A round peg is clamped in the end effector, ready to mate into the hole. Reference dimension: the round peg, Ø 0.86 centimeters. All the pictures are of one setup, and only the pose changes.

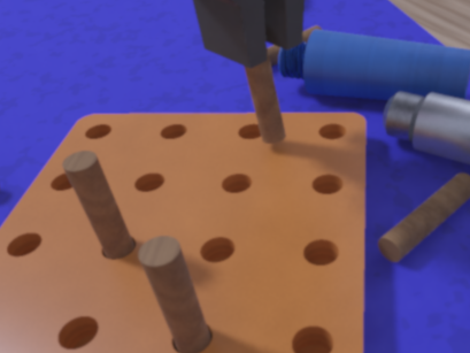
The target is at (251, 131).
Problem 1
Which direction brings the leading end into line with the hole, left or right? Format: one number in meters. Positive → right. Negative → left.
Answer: -0.008

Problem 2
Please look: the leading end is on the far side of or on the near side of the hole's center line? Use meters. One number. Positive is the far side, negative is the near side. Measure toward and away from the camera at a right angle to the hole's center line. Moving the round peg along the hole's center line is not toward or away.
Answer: -0.011
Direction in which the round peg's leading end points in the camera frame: [0.17, 0.77, 0.61]

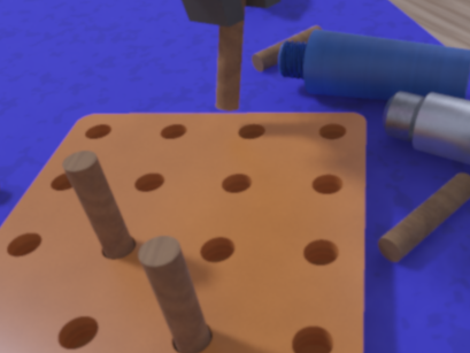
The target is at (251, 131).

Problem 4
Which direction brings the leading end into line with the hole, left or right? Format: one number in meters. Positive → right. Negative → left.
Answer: 0.007

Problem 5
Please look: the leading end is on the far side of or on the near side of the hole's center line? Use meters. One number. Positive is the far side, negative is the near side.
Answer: 0.005
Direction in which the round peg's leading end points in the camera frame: [-0.12, 0.85, 0.51]

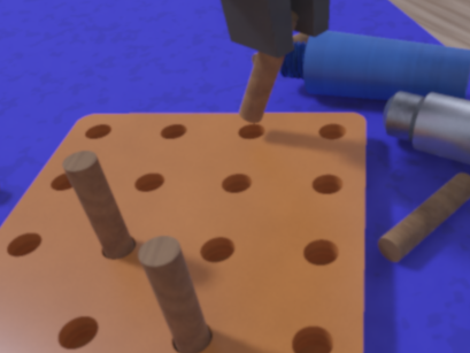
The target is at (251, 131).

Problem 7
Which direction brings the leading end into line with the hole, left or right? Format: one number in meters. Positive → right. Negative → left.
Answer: -0.001

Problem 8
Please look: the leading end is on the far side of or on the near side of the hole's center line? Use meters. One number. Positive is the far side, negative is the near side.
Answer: -0.001
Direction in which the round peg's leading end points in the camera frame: [-0.33, 0.60, 0.73]

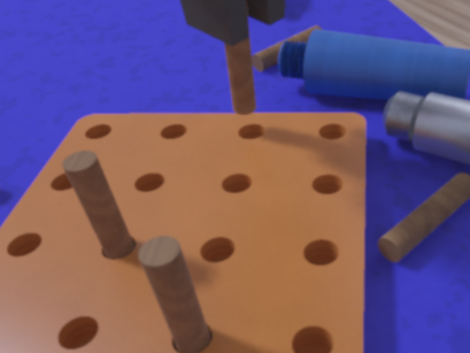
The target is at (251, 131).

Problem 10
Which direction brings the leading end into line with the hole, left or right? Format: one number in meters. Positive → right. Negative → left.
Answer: 0.001

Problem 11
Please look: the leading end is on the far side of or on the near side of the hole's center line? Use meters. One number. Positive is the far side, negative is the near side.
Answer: 0.001
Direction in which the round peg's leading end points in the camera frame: [0.01, 0.66, 0.75]
